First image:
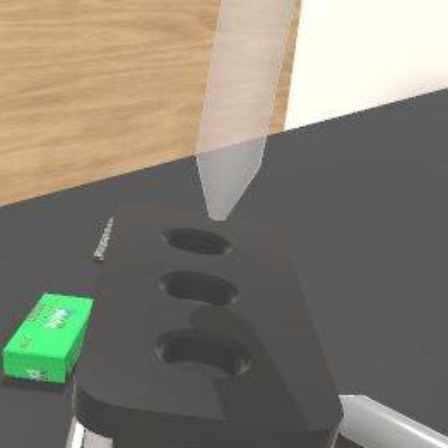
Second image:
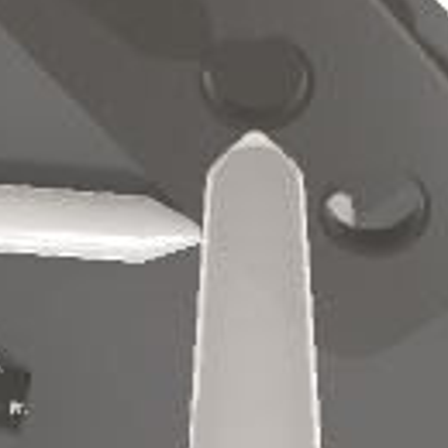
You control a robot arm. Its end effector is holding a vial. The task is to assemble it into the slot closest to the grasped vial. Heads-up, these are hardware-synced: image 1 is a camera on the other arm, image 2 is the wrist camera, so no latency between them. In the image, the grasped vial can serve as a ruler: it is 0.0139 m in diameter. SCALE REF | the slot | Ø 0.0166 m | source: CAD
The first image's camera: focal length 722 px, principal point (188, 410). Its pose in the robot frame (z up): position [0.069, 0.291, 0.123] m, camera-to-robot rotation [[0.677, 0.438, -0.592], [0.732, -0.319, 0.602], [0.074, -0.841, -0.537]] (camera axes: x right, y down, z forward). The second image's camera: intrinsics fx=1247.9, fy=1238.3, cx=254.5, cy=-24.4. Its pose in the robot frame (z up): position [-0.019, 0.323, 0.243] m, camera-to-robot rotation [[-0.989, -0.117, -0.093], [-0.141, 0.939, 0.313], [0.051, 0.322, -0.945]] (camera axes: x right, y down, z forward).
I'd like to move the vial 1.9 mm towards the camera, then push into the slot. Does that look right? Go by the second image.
Yes. It's already straight, so go ahead.
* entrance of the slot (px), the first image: (199, 287)
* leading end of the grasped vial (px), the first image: (217, 218)
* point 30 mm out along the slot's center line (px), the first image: (224, 154)
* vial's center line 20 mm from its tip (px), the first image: (234, 123)
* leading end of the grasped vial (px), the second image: (255, 141)
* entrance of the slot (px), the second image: (256, 81)
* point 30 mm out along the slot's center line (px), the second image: (252, 178)
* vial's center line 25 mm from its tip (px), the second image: (255, 239)
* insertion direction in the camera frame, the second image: [0.02, -0.38, 0.93]
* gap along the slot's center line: 16.0 mm
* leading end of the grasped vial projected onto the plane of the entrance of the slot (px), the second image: (256, 92)
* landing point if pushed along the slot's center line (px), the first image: (204, 285)
